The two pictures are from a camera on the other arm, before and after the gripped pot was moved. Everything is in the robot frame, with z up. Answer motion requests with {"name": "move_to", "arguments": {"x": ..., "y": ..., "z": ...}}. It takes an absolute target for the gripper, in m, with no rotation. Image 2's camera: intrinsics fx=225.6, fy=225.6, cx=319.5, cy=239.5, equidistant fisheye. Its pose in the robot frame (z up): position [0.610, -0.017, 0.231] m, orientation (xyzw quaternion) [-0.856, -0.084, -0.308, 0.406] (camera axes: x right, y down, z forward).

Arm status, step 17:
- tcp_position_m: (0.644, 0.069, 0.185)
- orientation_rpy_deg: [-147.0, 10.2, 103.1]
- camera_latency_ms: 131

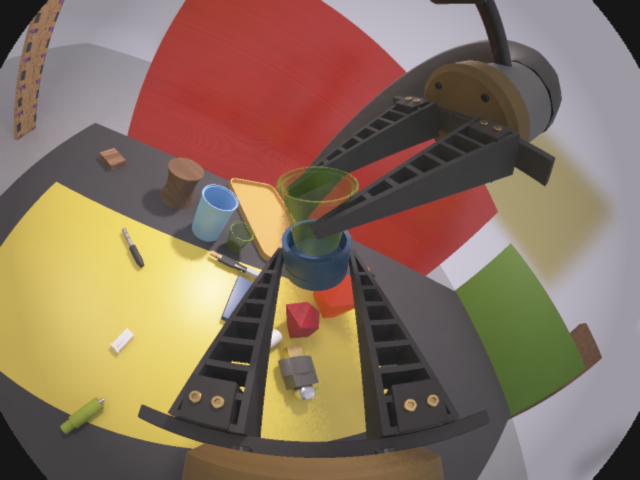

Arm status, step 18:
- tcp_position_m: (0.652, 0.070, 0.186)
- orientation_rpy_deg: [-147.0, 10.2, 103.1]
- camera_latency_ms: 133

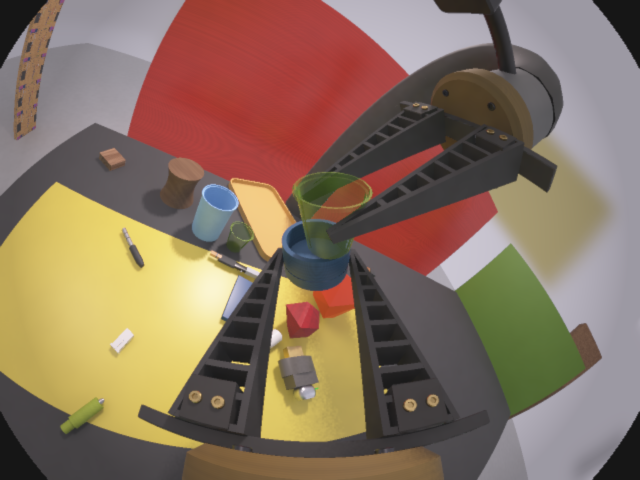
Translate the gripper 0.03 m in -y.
{"name": "move_to", "arguments": {"x": 0.652, "y": 0.040, "z": 0.186}}

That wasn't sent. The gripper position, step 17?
(0.644, 0.069, 0.185)

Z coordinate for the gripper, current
0.186

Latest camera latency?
133 ms
